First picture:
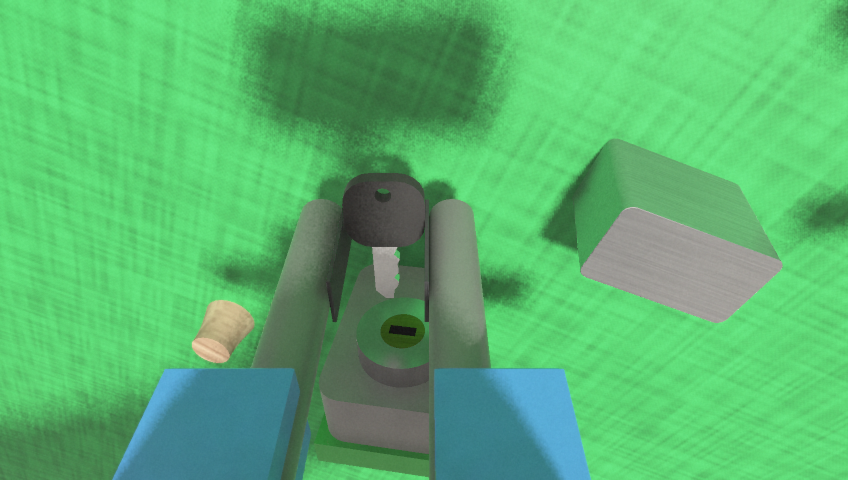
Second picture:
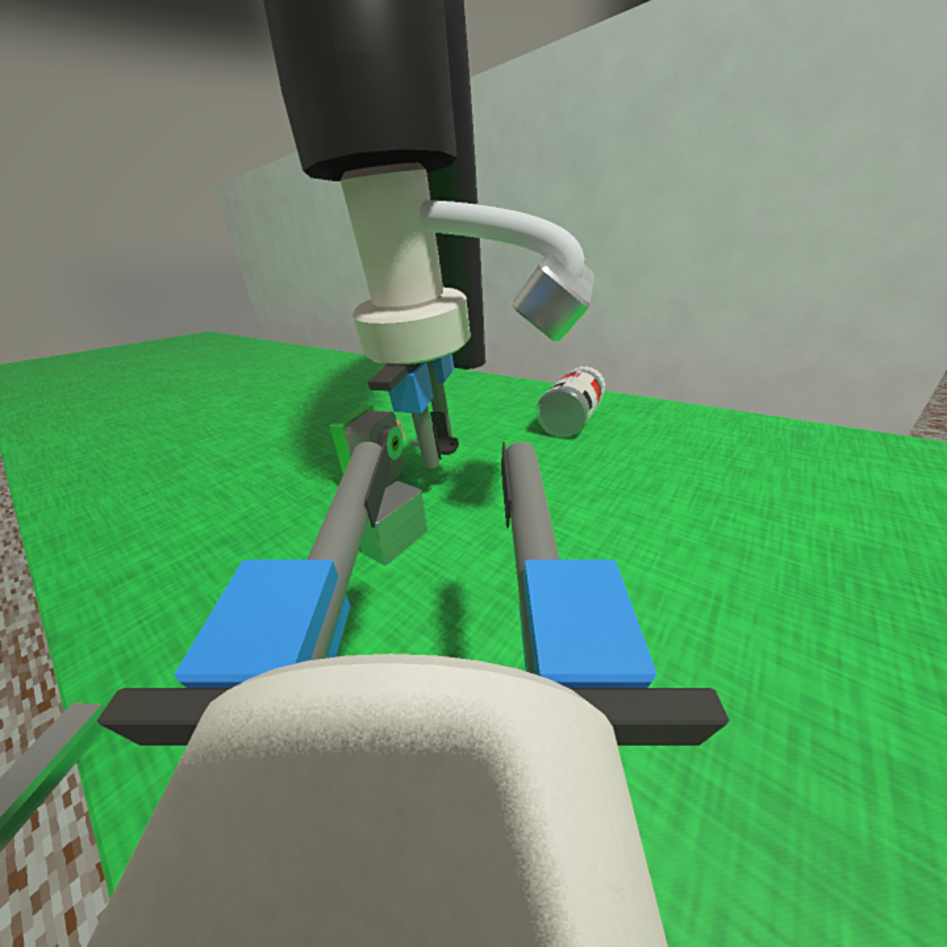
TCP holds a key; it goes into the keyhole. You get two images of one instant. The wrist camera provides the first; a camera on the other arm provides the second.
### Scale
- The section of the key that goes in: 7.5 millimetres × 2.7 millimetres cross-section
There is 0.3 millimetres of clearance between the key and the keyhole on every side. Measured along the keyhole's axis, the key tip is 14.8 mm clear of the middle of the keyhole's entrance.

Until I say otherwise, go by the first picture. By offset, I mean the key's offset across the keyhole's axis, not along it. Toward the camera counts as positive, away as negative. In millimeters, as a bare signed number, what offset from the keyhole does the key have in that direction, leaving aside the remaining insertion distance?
-0.9
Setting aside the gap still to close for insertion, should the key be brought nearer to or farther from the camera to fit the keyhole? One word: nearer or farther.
nearer
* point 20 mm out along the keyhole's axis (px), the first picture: [400, 282]
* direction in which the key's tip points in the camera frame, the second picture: [-0.96, -0.10, 0.28]
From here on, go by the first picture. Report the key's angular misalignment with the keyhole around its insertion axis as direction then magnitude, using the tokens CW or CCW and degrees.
CCW 9
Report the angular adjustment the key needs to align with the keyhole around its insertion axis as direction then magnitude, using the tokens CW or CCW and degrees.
CW 9
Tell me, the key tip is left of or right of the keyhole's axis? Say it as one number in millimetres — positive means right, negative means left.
-3.1
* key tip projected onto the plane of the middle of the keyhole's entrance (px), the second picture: [397, 441]
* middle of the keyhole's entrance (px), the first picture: [402, 330]
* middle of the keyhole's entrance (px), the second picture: [395, 443]
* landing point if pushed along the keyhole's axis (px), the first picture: [392, 329]
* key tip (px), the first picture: [390, 294]
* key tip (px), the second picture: [413, 442]
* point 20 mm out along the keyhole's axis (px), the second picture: [417, 444]
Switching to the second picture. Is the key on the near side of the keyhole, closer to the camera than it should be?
No
